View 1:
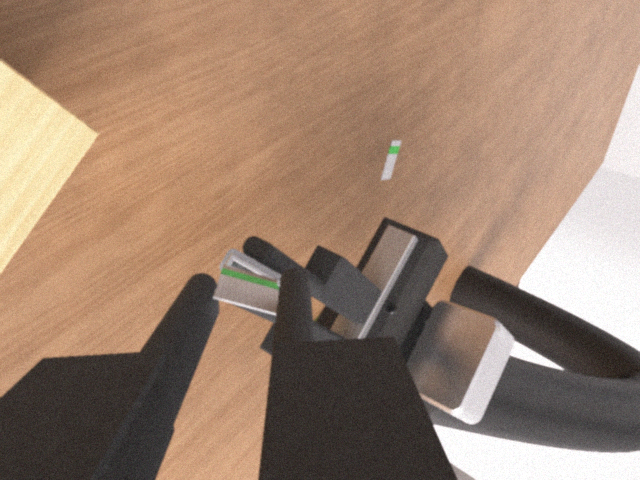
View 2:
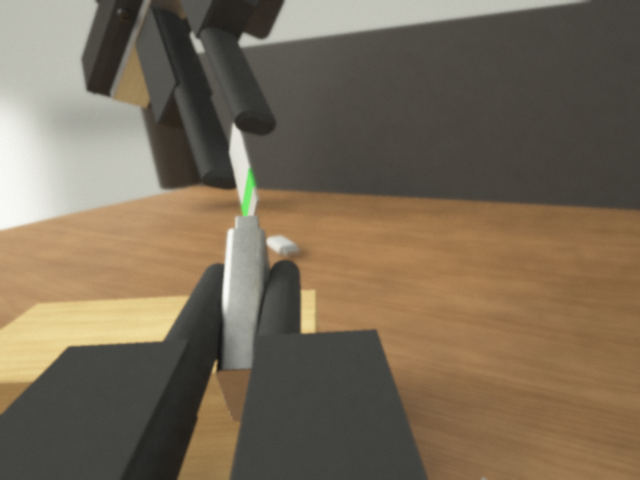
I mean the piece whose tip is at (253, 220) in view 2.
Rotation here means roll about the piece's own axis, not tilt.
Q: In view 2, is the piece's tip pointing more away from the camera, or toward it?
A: toward

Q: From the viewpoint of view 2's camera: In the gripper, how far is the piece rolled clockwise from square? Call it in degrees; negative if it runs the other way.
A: -21

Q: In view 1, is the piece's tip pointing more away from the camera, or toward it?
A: away

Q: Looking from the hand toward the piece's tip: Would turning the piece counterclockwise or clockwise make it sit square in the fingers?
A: counterclockwise
